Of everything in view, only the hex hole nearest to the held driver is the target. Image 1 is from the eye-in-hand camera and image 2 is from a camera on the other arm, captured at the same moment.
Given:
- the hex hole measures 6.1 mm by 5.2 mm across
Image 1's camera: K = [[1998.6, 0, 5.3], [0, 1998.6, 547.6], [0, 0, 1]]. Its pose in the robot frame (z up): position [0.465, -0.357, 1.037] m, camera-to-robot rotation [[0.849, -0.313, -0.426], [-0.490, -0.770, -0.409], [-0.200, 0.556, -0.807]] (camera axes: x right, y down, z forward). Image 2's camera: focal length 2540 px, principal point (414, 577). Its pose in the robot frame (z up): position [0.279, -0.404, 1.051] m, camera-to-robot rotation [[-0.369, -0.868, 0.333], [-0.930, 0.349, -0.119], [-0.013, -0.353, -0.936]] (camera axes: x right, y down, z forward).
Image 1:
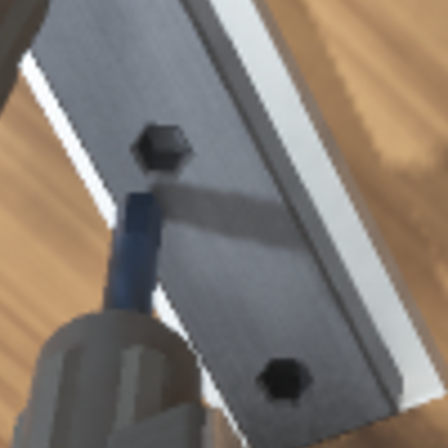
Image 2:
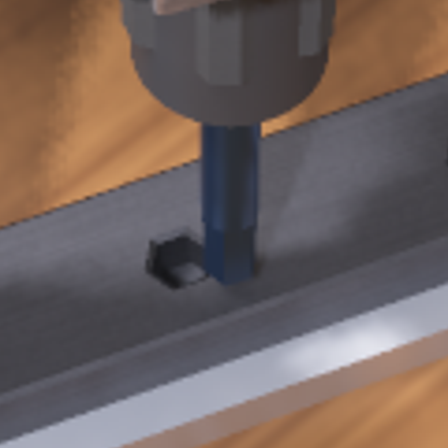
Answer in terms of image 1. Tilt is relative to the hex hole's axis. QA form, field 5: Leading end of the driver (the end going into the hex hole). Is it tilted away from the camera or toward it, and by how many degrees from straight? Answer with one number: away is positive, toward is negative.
-2.4°
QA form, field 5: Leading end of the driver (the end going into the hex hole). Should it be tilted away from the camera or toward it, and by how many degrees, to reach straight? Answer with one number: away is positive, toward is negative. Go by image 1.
2.4°
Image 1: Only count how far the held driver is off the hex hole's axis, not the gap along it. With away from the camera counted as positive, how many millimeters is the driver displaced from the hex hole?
5.9 mm
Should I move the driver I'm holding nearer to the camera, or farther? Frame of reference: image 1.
I should move it nearer.
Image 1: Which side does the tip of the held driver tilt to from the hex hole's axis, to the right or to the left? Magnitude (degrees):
Left, 5.8°
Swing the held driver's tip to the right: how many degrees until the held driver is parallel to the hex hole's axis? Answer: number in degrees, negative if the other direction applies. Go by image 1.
+5.8
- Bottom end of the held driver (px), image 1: (140, 209)
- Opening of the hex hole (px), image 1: (161, 151)
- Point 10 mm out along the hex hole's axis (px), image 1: (149, 188)
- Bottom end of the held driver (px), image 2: (229, 264)
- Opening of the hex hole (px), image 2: (179, 258)
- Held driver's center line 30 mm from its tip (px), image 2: (229, 80)
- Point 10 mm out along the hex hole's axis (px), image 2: (168, 208)
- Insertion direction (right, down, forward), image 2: [0.01, 0.35, 0.94]
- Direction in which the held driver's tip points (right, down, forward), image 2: [-0.07, 0.42, 0.90]
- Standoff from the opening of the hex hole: 3.4 mm
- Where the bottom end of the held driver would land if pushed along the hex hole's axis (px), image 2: (232, 280)
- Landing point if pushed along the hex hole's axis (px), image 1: (144, 197)
